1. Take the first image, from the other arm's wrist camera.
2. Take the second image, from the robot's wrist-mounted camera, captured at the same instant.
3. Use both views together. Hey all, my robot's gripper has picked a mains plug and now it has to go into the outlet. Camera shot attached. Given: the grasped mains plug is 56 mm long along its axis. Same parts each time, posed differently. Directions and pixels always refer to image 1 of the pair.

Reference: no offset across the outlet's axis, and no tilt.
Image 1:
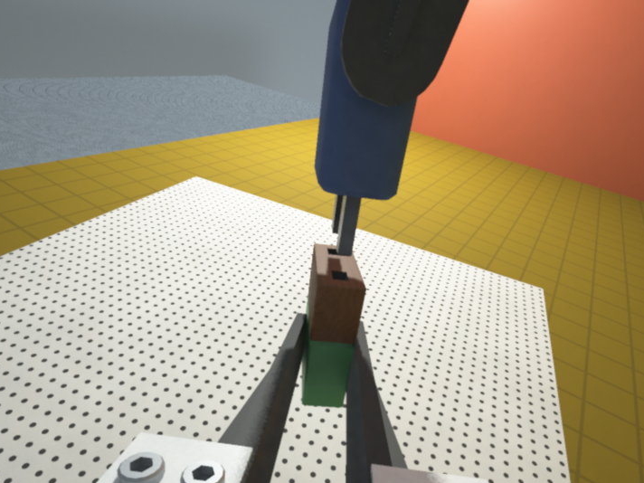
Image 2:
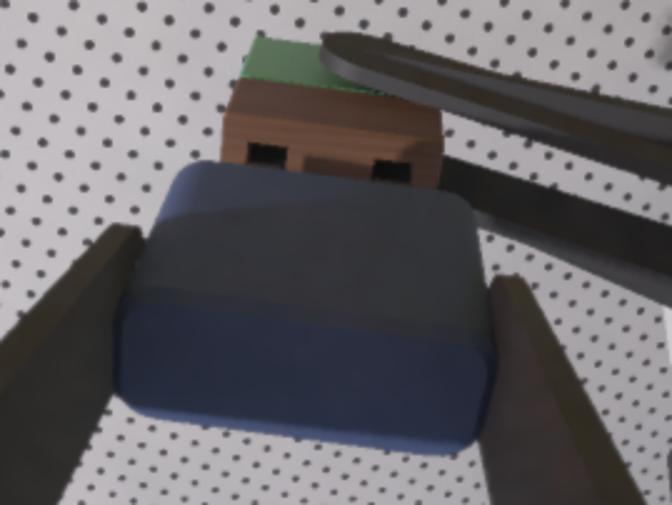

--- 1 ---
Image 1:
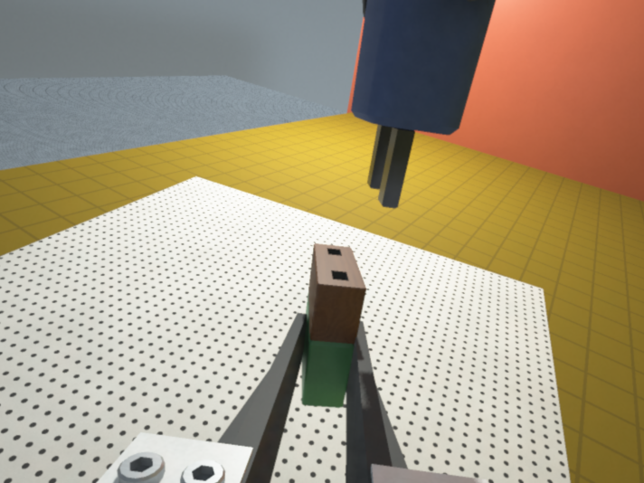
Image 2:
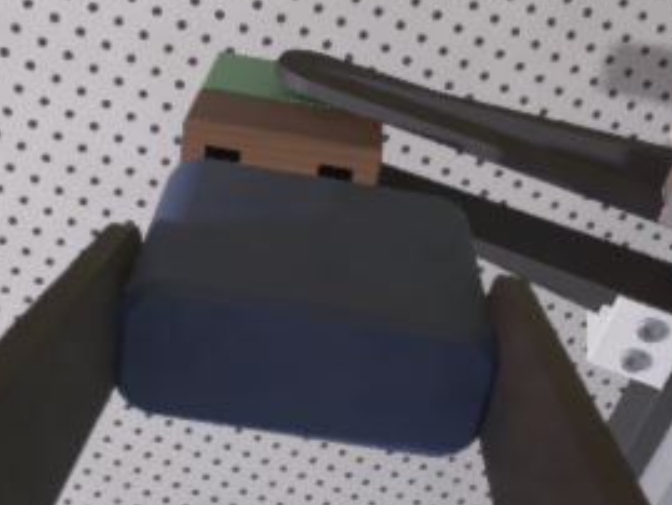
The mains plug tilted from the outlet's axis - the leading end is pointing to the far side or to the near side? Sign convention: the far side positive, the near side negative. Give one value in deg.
2
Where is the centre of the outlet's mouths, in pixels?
(336, 262)
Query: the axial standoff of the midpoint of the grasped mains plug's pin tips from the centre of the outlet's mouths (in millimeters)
23.2
